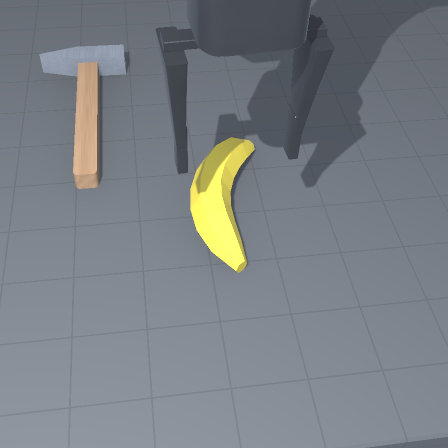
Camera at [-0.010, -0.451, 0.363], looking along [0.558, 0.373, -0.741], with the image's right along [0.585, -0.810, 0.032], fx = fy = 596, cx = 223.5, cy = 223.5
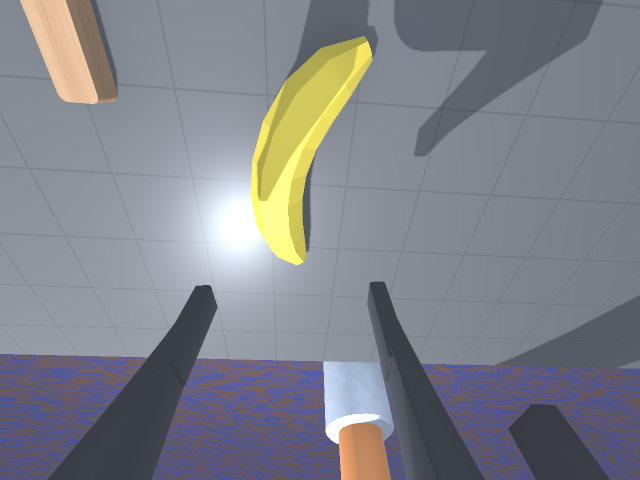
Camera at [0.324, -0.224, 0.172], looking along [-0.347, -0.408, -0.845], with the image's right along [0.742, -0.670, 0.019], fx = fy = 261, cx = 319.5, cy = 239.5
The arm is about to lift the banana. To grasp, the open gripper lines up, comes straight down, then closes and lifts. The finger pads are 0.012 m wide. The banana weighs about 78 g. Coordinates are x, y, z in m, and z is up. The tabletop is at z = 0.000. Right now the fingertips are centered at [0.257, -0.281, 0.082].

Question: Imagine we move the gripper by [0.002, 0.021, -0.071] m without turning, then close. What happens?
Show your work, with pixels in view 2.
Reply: Open fingertips: [224, 201] and [333, 199]
Their height above the table: 0.011 m
Way in: clear.
The fingers overlap it by 0.018 m from their tips.
Width at the pads: 0.033 m
Once gripped, the pads press on it about 5° from head-on.
Weight: about 78 g
Center of mass: [291, 170], 0.022 m horizontally from the middle of where it's gripped
The pads can hold that.
Answer: It's held firmly, and lifts cleanly.

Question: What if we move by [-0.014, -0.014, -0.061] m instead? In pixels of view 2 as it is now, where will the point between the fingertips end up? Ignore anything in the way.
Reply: [298, 253]

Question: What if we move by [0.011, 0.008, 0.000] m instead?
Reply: [296, 274]

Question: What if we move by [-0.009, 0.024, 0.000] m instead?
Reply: [239, 276]

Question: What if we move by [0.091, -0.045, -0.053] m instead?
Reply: [460, 195]

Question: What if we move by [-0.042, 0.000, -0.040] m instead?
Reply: [250, 283]

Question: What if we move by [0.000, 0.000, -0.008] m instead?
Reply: [292, 283]

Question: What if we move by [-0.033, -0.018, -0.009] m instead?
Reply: [274, 329]
